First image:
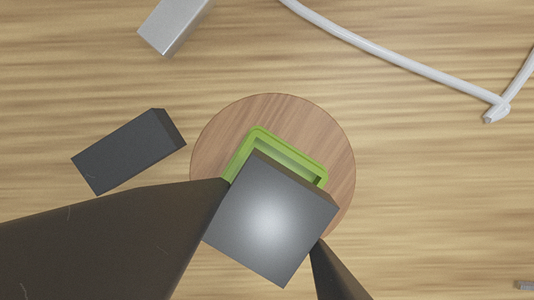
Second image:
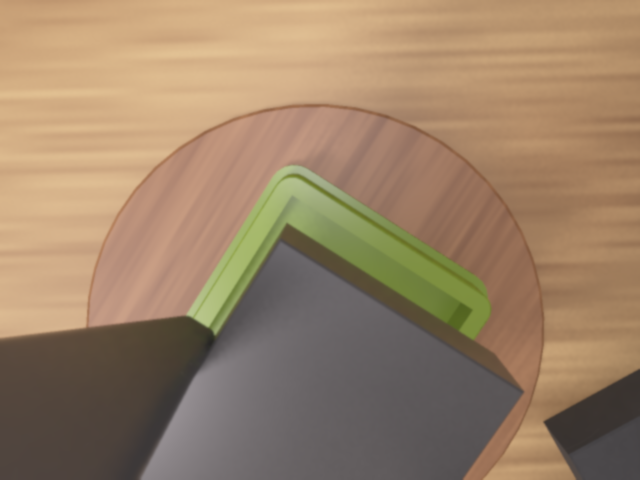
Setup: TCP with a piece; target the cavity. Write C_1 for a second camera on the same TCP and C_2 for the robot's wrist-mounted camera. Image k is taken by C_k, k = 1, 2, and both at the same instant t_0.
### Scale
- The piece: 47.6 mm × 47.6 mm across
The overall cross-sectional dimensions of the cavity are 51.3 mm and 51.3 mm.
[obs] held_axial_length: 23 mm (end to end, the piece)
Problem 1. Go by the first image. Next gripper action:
It's lined up and straight, so push it straight in.
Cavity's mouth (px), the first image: (268, 189)
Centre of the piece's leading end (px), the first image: (268, 206)
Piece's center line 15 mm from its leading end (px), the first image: (268, 217)
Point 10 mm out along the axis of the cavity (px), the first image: (268, 193)
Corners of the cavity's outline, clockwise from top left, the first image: (256, 136), (321, 177), (279, 239), (215, 200)
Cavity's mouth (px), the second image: (325, 341)
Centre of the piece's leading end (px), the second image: (325, 388)
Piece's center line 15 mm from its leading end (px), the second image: (325, 417)
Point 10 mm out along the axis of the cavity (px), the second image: (325, 353)
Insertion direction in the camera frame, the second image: [0.01, -0.14, 0.99]
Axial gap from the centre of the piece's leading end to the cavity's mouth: 3.41 cm
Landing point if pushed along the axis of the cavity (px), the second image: (324, 341)
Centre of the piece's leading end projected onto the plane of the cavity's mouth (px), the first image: (268, 189)
